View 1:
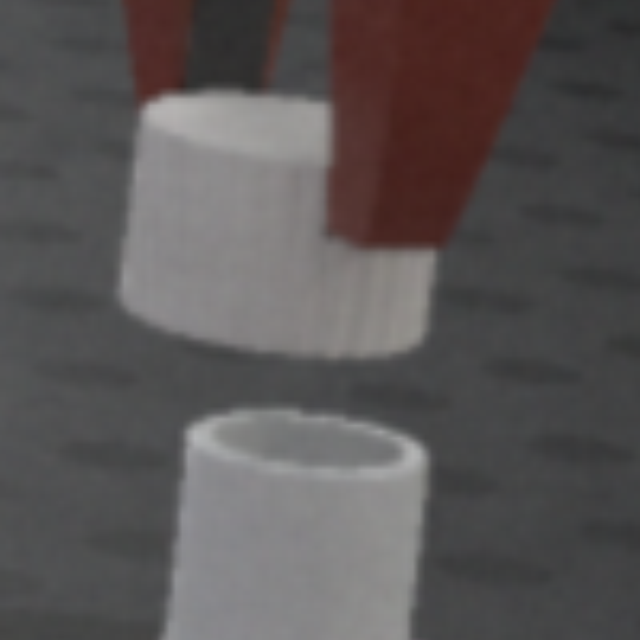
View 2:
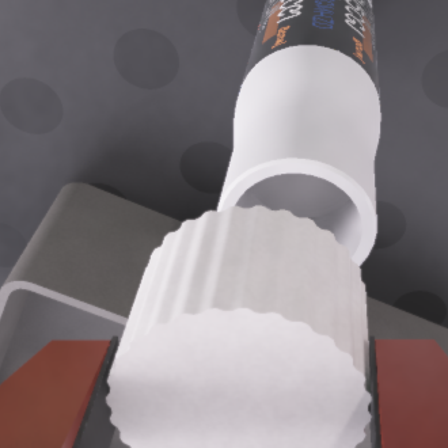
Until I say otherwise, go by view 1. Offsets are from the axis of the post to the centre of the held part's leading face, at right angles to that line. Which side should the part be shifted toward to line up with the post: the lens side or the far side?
the lens side
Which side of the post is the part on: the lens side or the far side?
the far side
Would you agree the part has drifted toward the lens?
No
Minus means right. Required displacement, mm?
-5.1 mm
